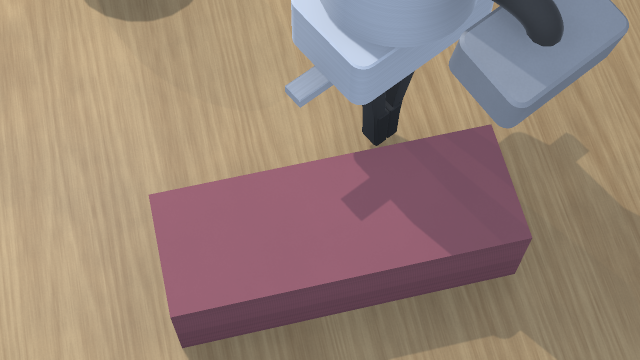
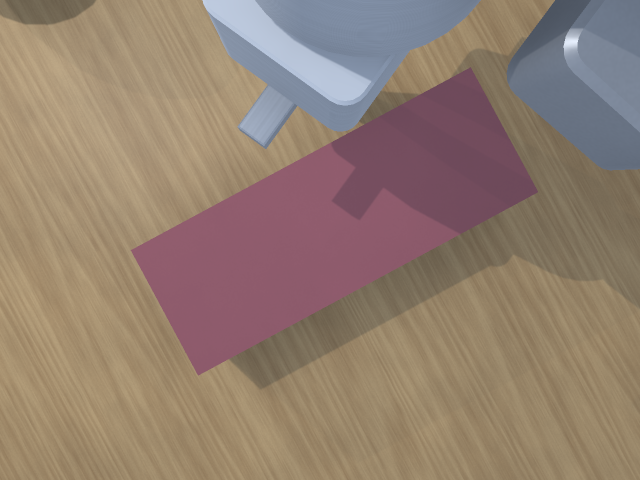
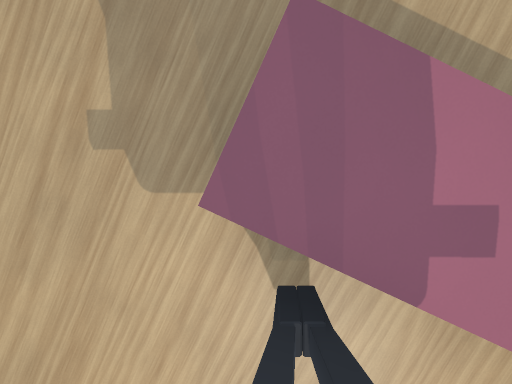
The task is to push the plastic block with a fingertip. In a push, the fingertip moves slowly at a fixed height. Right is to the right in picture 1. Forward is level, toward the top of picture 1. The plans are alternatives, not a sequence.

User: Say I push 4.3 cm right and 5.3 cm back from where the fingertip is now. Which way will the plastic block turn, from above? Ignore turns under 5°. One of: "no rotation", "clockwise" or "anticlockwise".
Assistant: clockwise

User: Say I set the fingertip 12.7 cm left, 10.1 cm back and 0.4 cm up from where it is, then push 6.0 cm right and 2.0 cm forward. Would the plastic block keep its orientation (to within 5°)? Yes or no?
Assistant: Yes

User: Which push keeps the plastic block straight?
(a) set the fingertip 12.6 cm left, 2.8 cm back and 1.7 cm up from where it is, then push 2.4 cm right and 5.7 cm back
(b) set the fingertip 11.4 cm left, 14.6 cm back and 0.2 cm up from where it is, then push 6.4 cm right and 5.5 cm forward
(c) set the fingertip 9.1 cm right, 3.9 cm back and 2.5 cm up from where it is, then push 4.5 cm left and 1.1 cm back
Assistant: (c)

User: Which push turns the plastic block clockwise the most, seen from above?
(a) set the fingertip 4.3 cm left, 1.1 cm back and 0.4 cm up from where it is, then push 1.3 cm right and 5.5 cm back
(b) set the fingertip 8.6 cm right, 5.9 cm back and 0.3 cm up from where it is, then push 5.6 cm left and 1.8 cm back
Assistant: (b)

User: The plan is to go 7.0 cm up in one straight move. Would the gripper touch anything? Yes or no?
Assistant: No
